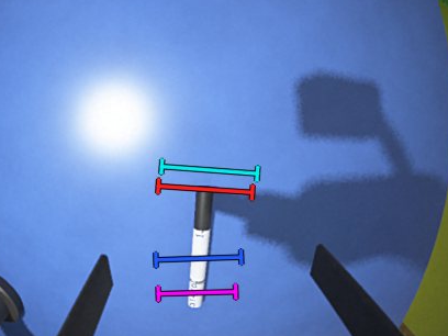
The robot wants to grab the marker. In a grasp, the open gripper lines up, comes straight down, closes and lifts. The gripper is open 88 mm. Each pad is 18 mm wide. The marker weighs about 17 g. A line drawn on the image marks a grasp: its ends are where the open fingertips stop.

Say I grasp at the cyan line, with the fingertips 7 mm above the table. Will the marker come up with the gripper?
No.
